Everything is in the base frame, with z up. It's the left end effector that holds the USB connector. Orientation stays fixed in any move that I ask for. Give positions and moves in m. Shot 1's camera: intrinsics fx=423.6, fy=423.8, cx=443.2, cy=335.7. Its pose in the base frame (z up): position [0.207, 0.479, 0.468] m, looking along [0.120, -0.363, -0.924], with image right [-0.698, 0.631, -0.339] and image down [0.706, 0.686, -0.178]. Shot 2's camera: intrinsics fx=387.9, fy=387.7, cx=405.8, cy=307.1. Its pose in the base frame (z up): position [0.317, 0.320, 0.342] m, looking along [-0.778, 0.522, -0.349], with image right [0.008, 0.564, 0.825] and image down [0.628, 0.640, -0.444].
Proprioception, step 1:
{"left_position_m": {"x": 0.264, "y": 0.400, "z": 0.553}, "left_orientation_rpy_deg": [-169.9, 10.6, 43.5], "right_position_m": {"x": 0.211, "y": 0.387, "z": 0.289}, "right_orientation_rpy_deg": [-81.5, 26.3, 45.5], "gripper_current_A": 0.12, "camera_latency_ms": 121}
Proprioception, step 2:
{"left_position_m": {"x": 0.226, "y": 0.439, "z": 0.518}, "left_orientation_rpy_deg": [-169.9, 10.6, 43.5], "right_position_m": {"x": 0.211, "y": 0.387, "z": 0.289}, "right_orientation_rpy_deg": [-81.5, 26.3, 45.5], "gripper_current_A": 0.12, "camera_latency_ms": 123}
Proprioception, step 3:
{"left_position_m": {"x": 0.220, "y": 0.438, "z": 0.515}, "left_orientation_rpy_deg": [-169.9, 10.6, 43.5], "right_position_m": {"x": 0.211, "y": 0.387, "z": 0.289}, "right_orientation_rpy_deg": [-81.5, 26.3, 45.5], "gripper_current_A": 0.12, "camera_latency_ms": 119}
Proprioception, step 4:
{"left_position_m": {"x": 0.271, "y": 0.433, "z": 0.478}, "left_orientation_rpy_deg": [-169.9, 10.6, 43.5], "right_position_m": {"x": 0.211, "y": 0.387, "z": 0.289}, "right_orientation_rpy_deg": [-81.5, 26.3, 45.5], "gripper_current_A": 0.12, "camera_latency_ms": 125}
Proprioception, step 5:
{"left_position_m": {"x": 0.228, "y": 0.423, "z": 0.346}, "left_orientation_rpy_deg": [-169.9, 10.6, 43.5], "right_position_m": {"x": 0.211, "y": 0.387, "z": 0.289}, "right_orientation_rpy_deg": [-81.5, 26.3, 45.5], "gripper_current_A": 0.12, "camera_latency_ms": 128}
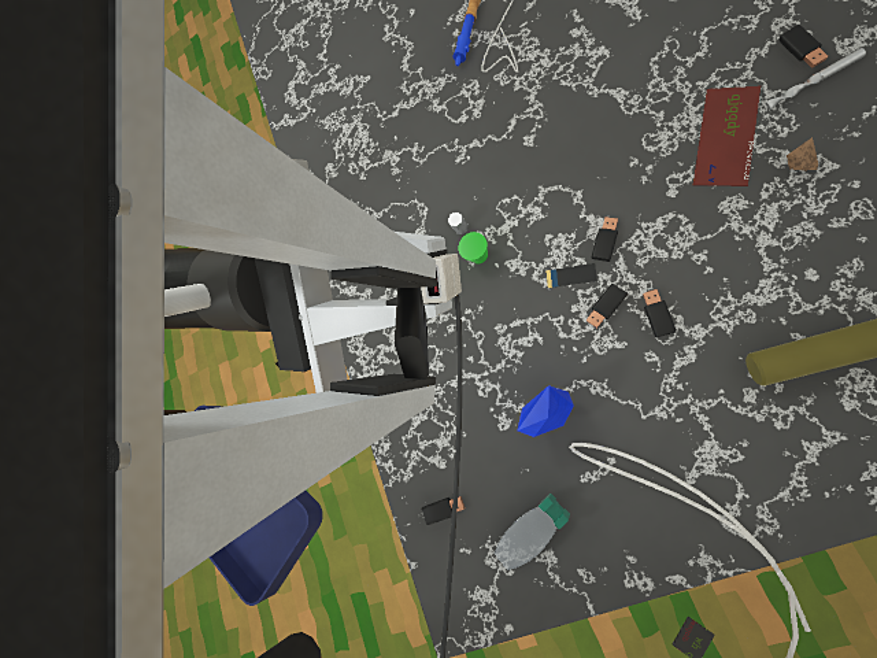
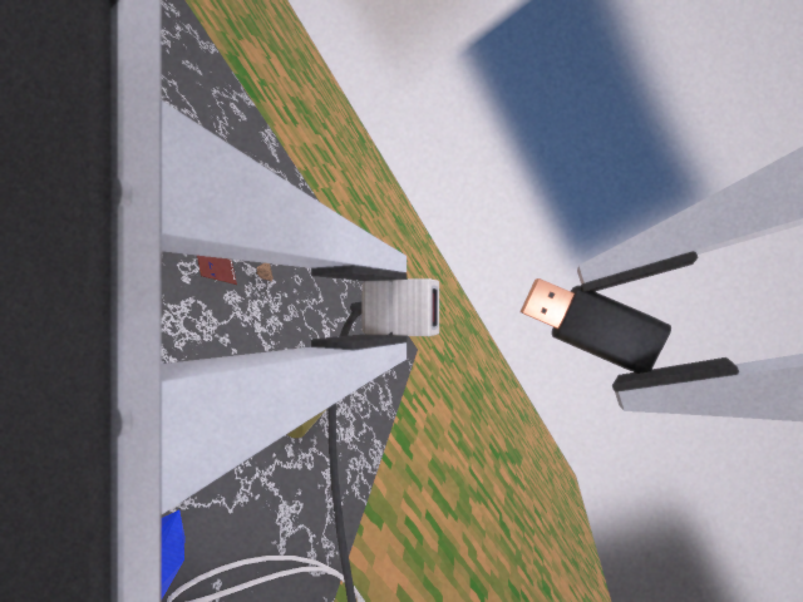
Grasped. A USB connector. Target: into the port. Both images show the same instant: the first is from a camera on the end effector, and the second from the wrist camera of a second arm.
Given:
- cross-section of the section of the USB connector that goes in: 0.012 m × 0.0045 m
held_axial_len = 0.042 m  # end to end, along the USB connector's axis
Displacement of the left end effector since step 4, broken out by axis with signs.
{"x": -0.043, "y": -0.010, "z": -0.132}
